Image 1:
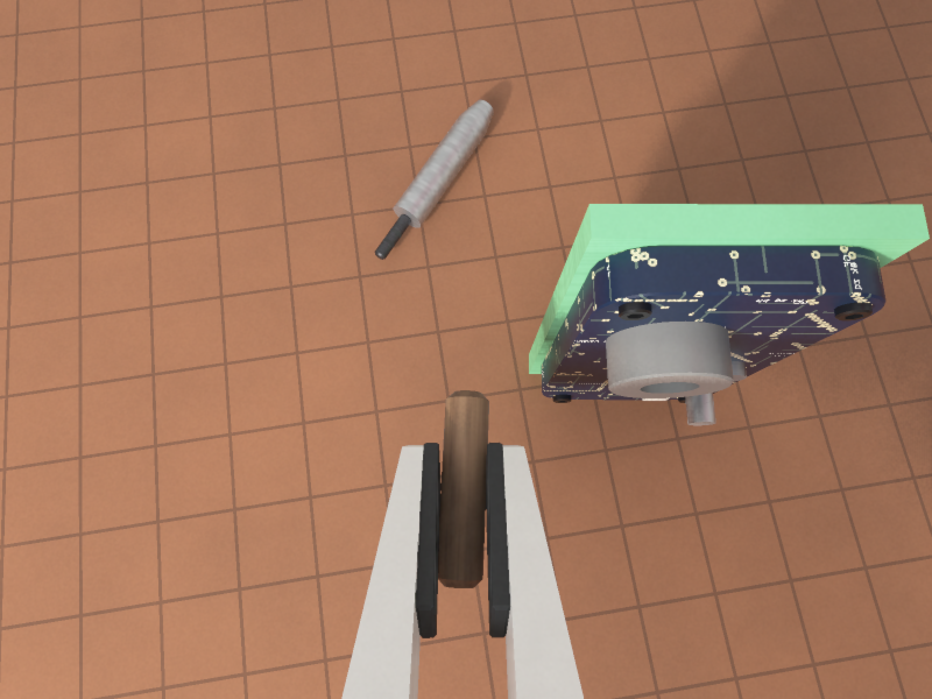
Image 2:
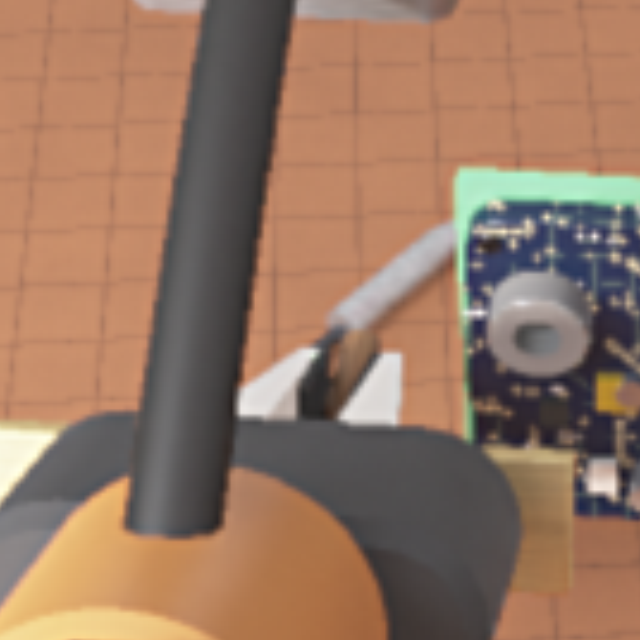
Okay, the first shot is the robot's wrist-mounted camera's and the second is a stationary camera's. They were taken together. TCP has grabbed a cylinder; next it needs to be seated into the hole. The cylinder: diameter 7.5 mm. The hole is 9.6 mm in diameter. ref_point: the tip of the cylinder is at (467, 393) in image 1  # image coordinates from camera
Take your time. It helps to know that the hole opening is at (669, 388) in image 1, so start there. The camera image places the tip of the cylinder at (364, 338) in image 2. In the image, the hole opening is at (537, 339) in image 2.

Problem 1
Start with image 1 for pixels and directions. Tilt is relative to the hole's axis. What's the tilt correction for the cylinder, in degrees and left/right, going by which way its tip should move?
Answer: 3° left
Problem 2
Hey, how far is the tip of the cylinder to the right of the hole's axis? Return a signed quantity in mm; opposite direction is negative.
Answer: -33.9
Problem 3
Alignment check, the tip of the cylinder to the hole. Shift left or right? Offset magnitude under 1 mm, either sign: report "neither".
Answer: Right
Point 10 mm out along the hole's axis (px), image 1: (674, 447)
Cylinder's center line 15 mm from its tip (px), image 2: (349, 392)
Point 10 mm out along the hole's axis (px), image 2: (532, 374)
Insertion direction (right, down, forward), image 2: [0.06, -0.65, 0.76]
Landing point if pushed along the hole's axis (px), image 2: (364, 337)
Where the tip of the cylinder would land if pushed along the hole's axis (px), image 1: (467, 390)
